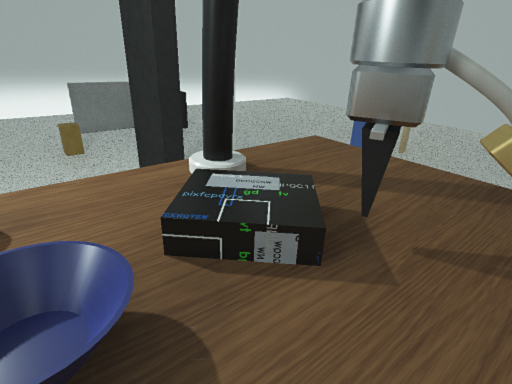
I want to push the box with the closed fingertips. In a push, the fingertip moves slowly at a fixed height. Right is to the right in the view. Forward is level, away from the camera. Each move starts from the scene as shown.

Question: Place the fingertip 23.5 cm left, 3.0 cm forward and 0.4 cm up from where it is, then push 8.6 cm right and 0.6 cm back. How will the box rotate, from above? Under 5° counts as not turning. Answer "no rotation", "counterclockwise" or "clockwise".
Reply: no rotation

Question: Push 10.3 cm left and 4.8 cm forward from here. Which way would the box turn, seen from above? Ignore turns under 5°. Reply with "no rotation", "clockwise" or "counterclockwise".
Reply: counterclockwise

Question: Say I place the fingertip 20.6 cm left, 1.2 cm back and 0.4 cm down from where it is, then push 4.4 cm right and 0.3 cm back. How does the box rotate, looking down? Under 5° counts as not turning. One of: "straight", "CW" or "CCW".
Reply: CCW

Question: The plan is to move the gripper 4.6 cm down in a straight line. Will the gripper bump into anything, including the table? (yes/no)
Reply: yes

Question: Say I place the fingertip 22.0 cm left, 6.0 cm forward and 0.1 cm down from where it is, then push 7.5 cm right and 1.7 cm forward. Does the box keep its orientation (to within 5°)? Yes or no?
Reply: No

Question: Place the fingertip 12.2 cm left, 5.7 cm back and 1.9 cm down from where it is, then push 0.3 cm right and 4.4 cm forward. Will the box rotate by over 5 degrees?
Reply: No

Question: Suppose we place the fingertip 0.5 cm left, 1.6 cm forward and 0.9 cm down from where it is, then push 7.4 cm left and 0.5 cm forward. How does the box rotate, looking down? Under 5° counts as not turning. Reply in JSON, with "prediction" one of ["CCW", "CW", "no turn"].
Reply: {"prediction": "no turn"}

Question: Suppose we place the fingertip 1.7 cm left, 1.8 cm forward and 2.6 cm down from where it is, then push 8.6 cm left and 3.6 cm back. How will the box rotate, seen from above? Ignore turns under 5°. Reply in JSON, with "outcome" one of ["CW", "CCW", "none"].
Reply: {"outcome": "CW"}

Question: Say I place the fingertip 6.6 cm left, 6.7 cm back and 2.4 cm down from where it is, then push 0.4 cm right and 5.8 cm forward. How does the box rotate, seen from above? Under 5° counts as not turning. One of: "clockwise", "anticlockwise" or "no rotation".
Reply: anticlockwise

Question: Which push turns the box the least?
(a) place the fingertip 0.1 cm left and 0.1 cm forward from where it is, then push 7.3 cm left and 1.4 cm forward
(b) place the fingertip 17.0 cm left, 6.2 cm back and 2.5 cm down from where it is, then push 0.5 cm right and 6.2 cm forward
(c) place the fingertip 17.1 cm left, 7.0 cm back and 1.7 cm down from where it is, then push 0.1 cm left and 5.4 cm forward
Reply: (a)

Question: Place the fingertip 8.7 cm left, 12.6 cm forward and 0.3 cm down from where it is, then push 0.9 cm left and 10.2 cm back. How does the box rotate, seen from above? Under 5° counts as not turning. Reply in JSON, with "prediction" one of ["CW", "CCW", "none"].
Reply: {"prediction": "CW"}

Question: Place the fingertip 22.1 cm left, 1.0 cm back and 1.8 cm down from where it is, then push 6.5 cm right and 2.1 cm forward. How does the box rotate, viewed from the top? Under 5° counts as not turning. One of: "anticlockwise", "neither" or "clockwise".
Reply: neither
